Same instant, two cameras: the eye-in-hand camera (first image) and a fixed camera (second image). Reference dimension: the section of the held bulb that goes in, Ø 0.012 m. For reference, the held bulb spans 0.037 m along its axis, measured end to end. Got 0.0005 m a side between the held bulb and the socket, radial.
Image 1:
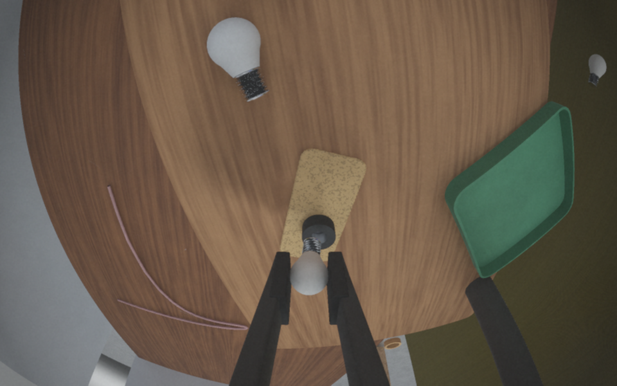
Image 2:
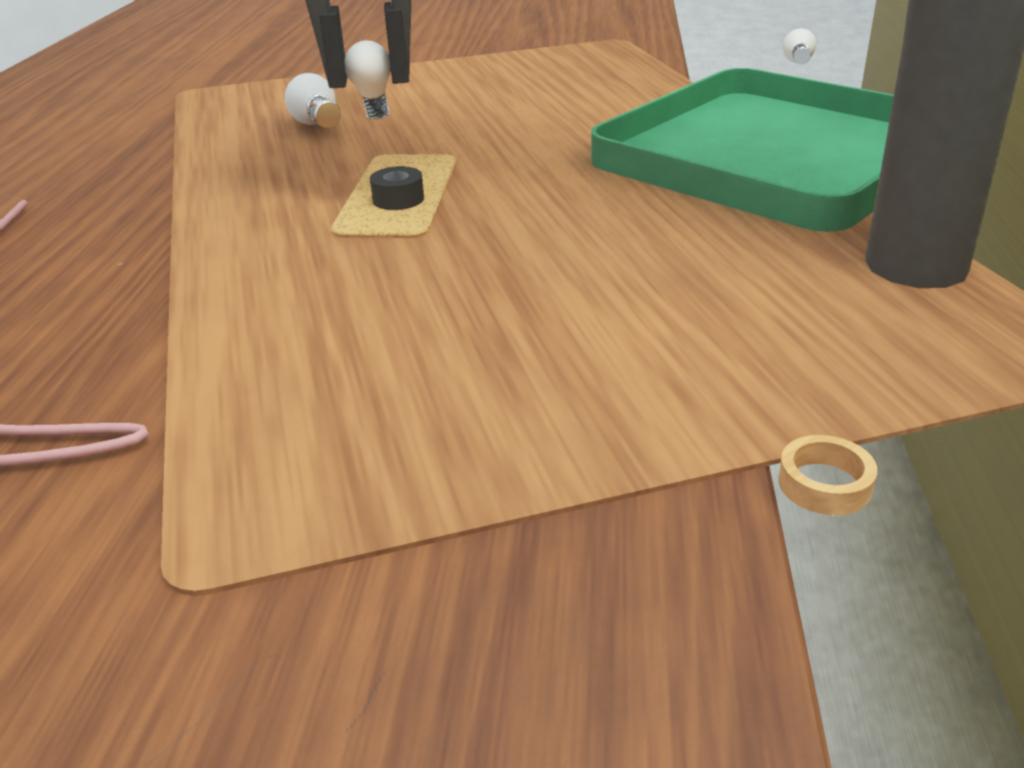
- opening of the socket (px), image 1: (318, 237)
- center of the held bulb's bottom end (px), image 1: (312, 242)
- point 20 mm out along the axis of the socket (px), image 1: (319, 255)
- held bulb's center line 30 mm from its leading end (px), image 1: (308, 281)
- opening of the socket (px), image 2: (395, 175)
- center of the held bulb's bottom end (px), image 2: (378, 114)
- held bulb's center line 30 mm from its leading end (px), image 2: (366, 57)
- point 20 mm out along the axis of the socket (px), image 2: (391, 137)
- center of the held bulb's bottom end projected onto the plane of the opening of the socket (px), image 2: (384, 163)
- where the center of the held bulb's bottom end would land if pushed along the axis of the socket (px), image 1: (311, 218)
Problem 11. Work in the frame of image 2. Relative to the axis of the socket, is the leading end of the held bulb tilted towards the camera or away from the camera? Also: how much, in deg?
away, 7°
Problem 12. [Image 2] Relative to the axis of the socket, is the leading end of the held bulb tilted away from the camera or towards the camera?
away
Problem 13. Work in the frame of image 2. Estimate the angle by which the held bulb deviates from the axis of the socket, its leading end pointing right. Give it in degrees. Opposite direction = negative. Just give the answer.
+5
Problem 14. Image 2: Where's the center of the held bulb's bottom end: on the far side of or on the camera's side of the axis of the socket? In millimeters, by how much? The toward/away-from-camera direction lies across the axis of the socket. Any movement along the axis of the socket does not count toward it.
far side, 19.1 mm
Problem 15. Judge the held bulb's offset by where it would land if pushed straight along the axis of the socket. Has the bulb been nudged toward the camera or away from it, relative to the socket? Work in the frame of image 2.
Away from it
